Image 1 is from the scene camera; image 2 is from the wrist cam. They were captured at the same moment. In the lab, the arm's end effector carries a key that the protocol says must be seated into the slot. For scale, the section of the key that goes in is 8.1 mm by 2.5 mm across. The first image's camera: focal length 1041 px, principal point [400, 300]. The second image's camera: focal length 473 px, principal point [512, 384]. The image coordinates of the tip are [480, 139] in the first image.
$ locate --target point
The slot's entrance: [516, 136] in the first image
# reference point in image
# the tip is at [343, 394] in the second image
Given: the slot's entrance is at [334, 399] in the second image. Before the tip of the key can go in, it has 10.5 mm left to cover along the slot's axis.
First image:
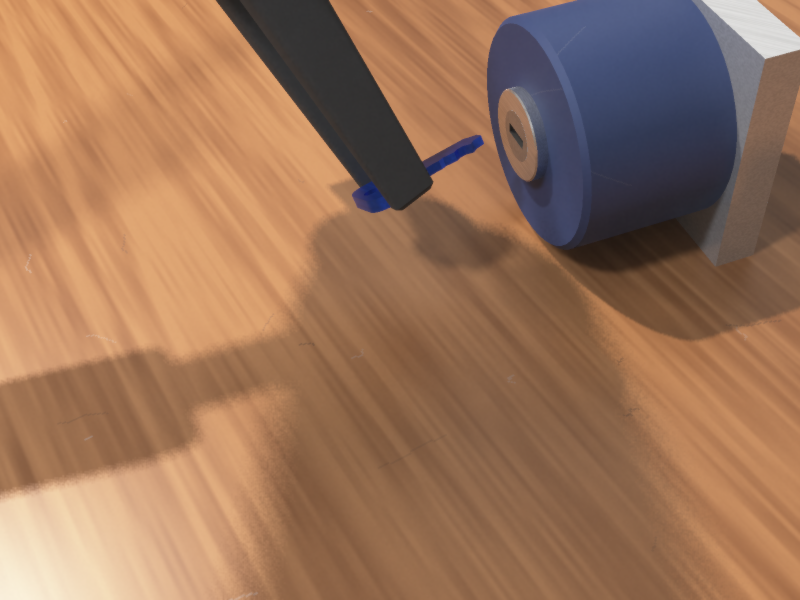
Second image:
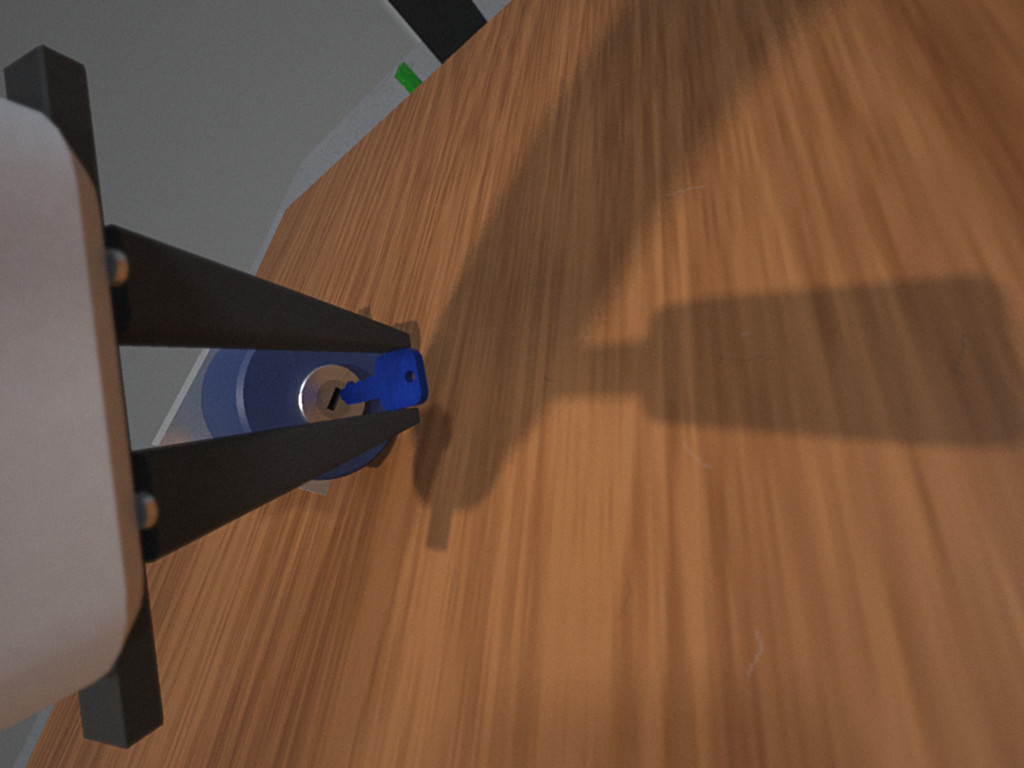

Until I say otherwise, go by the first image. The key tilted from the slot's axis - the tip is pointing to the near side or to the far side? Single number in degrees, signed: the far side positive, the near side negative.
5
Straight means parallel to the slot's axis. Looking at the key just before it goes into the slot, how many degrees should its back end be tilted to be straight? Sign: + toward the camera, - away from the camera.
-5°
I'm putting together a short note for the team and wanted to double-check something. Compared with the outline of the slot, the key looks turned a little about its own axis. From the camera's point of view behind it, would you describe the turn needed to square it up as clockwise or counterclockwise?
Clockwise
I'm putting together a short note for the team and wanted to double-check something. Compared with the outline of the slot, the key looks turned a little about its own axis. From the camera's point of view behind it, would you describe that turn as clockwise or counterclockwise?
Counterclockwise
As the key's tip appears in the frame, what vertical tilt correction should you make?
Tip tilted down
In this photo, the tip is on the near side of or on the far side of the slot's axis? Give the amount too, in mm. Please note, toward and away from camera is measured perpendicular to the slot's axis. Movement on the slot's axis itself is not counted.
near side, 1.9 mm
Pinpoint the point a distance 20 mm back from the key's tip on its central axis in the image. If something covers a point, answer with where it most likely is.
[417, 173]
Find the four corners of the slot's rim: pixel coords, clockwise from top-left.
[509, 122], [523, 141], [522, 149], [509, 131]
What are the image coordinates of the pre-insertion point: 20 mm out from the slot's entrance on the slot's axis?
[446, 155]
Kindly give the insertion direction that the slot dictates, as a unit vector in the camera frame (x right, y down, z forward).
[0.94, -0.28, 0.20]
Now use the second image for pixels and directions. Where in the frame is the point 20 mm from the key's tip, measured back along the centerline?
[383, 384]
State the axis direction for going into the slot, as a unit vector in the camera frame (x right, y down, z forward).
[-0.73, 0.05, 0.68]
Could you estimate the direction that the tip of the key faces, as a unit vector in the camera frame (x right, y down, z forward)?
[-0.84, 0.18, 0.52]
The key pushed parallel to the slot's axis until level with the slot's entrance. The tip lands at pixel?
[328, 395]
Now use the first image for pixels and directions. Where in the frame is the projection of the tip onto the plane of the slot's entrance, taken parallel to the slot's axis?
[517, 129]
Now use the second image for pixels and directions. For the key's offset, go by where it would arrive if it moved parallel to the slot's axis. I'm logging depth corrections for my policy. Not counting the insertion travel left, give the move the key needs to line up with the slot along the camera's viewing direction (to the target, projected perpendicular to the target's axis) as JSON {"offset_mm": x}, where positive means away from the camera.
{"offset_mm": 2.1}
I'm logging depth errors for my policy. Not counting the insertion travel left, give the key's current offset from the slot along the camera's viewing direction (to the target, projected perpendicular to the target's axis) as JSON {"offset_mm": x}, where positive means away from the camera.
{"offset_mm": -2.1}
